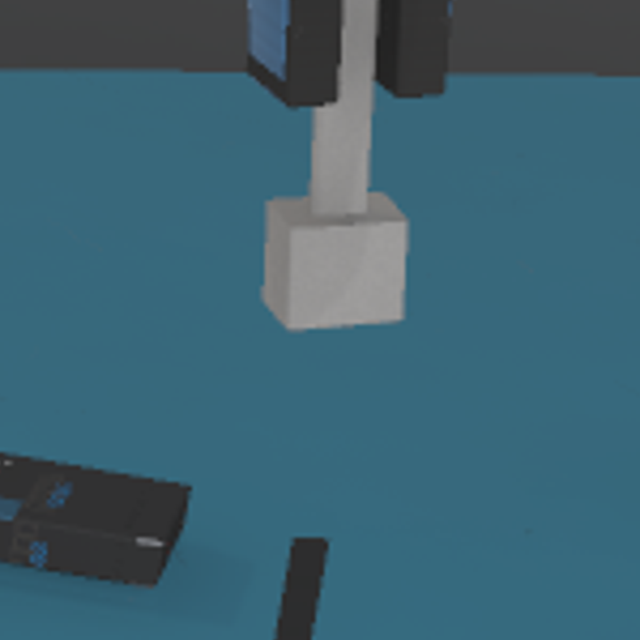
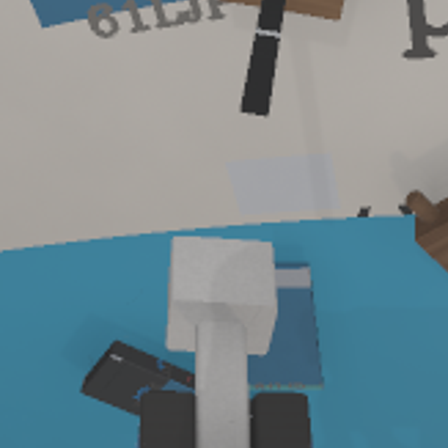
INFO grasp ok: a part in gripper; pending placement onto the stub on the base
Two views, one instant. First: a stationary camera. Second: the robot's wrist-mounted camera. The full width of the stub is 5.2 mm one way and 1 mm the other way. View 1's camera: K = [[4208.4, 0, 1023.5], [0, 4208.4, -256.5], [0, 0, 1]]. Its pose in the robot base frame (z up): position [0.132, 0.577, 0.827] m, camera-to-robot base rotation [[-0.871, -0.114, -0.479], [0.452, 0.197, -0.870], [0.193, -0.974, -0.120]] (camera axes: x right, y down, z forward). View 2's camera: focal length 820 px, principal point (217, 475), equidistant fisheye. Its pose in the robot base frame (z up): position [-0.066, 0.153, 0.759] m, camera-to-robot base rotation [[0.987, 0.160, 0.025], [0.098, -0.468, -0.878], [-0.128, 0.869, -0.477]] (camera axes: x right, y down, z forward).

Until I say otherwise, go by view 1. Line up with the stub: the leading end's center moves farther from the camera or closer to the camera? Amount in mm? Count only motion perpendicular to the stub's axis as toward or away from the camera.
11 mm closer
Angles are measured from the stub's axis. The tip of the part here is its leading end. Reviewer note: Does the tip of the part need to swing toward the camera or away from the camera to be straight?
The tip needs to swing 5° toward the camera.
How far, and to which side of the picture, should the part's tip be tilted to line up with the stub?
7° to the left
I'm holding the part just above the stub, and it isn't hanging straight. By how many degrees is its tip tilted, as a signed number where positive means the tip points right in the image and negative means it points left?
7°
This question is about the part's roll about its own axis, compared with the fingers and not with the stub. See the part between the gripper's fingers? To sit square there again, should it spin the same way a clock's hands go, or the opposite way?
It should spin the opposite way to a clock's hands, by 4°.
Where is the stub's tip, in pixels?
(311, 539)
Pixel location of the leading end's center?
(332, 311)
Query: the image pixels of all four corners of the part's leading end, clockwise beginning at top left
(261, 300), (376, 291), (404, 321), (286, 332)
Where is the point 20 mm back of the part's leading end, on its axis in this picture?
(340, 171)
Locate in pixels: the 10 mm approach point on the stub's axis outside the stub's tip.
(324, 468)
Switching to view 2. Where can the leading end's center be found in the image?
(219, 263)
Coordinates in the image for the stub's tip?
(254, 112)
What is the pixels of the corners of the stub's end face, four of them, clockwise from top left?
(240, 108), (268, 112), (267, 116), (239, 112)
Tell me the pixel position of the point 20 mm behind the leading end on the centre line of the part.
(221, 356)
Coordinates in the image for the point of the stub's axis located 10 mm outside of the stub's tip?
(248, 145)
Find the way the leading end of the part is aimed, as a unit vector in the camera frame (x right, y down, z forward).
[-0.01, -0.87, 0.50]
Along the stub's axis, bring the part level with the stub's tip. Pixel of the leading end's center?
(238, 158)
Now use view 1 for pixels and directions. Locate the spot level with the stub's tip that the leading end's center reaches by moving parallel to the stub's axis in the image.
(296, 509)
